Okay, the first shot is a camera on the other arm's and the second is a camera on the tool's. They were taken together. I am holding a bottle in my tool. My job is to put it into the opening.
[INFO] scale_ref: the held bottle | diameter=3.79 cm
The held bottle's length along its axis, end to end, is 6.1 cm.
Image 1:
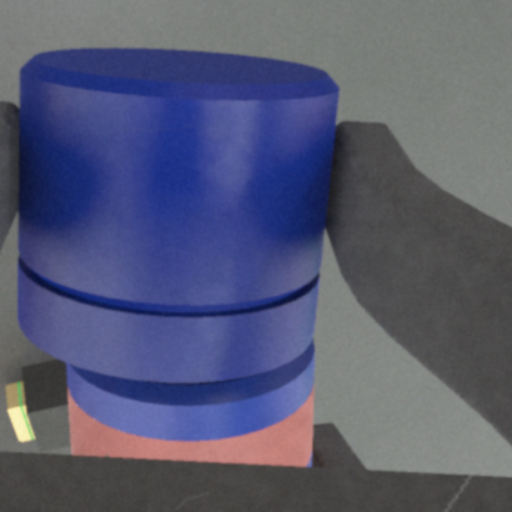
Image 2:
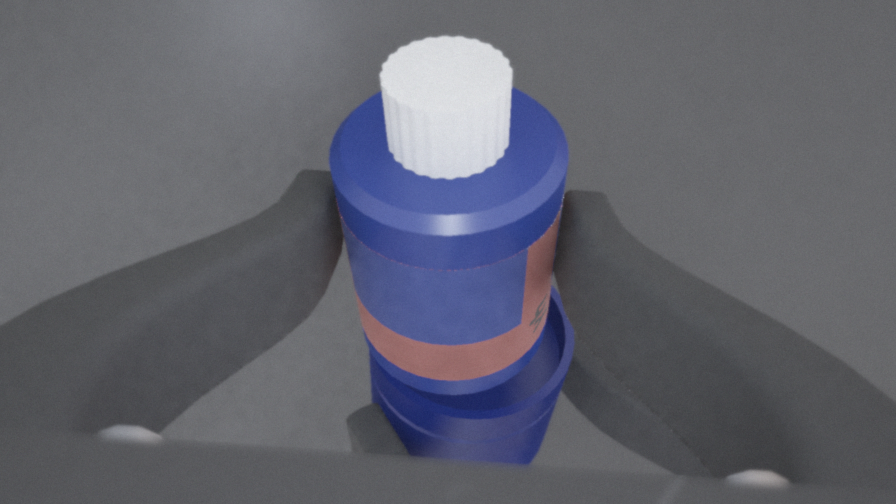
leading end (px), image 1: (189, 329)
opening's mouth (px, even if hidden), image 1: (166, 314)
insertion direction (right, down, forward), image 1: [0.06, -0.97, -0.25]
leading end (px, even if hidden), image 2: (454, 319)
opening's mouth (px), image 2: (471, 325)
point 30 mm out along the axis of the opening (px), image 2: (485, 229)
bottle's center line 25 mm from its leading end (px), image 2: (451, 239)
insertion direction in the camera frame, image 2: [-0.06, 0.66, 0.75]
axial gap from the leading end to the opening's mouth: 2.9 mm
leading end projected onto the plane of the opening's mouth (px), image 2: (453, 327)
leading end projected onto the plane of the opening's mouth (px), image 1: (191, 311)
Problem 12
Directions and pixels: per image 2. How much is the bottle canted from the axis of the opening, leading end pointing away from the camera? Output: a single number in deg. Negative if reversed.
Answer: 1
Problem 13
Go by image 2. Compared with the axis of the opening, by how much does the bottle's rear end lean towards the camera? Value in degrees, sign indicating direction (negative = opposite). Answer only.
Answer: 1
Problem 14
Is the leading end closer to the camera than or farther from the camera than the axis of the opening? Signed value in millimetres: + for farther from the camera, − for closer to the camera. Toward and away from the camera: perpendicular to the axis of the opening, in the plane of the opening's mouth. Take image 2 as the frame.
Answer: -1.0
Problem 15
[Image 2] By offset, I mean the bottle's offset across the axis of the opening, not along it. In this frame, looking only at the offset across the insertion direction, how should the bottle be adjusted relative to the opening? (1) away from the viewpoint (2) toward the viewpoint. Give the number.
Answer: 1
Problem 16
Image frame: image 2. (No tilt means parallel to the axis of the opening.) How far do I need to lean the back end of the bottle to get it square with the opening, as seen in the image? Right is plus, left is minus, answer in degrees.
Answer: 5°
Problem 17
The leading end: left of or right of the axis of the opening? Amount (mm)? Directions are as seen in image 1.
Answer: 3.7 mm right
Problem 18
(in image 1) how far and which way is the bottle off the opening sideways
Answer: 3.7 mm right
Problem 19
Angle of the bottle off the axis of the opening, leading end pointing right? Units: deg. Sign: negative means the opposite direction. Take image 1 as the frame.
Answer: -4
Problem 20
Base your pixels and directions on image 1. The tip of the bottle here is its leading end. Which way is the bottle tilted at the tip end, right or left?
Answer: Left
